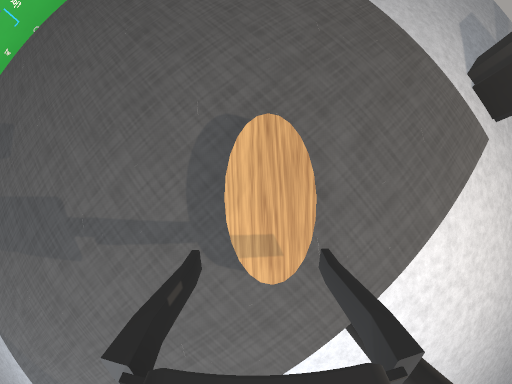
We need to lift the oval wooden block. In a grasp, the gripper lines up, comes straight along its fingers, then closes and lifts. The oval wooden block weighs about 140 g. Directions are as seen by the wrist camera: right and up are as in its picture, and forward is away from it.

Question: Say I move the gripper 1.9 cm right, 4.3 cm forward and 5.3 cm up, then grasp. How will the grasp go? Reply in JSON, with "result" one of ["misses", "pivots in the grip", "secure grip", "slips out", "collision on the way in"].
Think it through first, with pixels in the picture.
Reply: Open fingertips: [232, 187] and [328, 186]
Their height above the table: 1.3 cm
Way in: a finger hits the oval wooden block at [224, 202].
Answer: {"result": "collision on the way in"}
